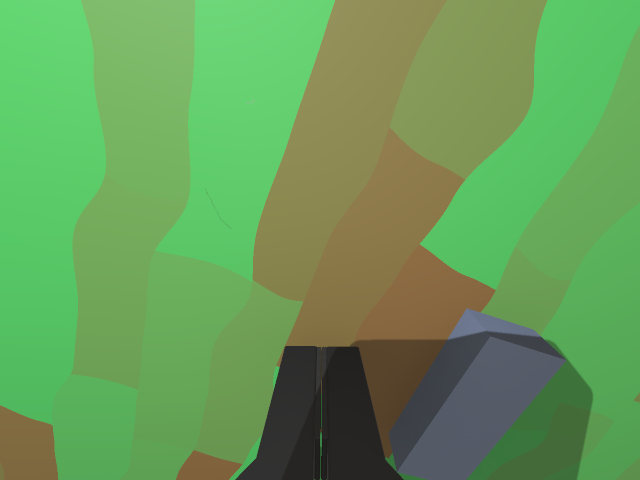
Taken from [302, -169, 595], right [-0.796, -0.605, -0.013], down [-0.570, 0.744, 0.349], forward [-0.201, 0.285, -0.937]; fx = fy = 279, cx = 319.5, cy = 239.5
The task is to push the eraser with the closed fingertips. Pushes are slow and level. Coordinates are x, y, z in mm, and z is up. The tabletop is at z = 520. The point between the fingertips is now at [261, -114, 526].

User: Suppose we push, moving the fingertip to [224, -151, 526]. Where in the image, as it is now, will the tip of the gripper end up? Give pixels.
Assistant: [492, 350]

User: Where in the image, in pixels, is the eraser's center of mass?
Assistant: [463, 402]

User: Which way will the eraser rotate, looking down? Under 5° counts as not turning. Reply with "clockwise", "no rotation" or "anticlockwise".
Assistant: clockwise

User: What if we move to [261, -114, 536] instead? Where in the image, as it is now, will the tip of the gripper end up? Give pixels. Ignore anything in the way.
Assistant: [321, 390]

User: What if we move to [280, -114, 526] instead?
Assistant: [273, 336]

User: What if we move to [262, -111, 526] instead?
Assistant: [313, 369]

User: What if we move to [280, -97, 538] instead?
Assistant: [229, 404]
